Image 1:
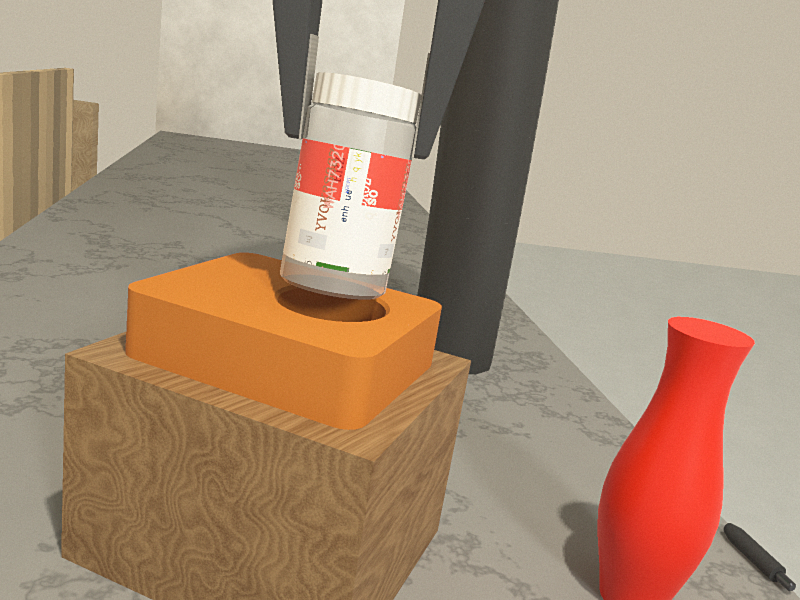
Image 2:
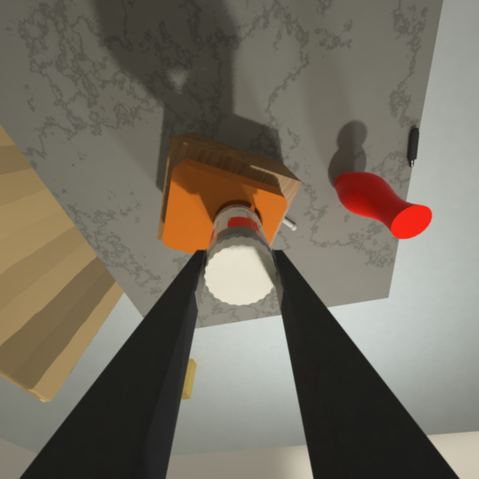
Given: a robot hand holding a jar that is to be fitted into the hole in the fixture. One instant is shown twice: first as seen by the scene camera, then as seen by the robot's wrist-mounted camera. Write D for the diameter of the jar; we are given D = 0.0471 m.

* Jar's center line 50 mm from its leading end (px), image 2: [238, 249]
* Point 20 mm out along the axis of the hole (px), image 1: [338, 258]
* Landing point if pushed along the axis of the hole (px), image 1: [330, 301]
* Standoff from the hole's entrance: 7.3 mm
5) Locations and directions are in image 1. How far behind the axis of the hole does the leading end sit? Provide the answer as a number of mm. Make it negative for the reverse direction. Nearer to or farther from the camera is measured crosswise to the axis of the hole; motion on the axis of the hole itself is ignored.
-1.0
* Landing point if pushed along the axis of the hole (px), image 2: [237, 223]
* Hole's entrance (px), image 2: [238, 222]
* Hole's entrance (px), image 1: [332, 301]
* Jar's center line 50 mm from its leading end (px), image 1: [353, 173]
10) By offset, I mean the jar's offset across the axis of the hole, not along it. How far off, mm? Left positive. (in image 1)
1.1 mm
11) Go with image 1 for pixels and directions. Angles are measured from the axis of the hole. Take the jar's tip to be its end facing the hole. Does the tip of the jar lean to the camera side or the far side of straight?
It leans to the camera side, by 6°.
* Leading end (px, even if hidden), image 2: [237, 227]
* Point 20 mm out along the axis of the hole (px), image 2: [237, 232]
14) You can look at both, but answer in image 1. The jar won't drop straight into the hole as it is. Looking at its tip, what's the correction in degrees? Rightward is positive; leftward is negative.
+3°
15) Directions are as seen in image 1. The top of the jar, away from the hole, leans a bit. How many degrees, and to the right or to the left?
3° to the right
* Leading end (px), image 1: [332, 286]
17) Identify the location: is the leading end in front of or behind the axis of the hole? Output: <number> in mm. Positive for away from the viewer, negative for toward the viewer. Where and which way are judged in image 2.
1.1
